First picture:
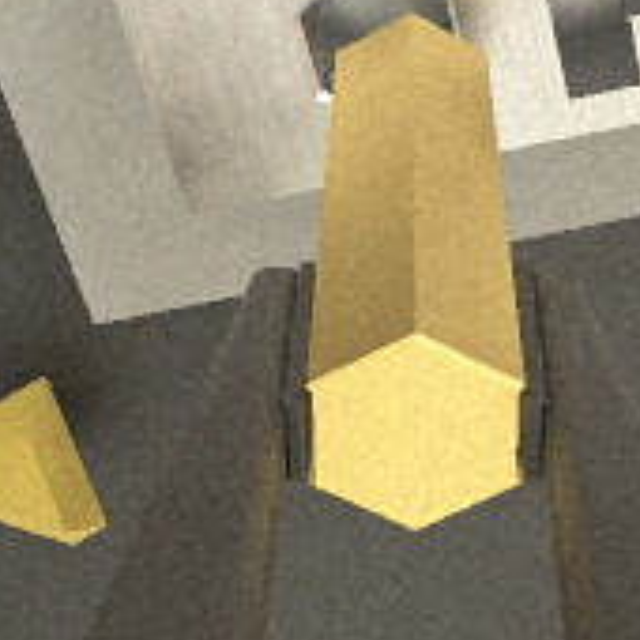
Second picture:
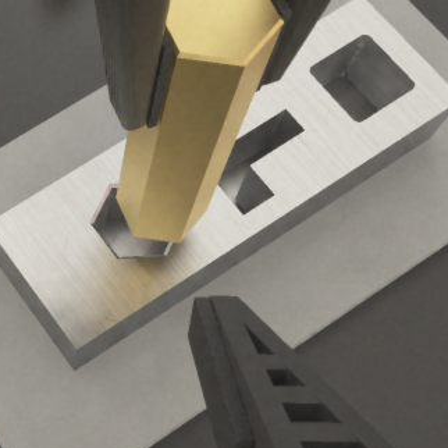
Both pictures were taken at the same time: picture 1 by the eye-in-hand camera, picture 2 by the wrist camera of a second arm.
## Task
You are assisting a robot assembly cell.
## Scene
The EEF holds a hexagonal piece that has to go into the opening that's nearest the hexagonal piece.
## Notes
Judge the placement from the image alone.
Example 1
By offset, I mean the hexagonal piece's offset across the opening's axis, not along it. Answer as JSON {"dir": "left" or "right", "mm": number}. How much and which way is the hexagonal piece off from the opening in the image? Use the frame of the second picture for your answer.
{"dir": "right", "mm": 5.5}
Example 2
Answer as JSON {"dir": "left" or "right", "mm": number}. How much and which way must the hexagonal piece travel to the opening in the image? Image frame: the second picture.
{"dir": "left", "mm": 5.5}
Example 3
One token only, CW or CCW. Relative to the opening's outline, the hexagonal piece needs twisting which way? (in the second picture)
CCW
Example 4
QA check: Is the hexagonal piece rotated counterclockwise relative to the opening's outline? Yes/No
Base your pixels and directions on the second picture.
No
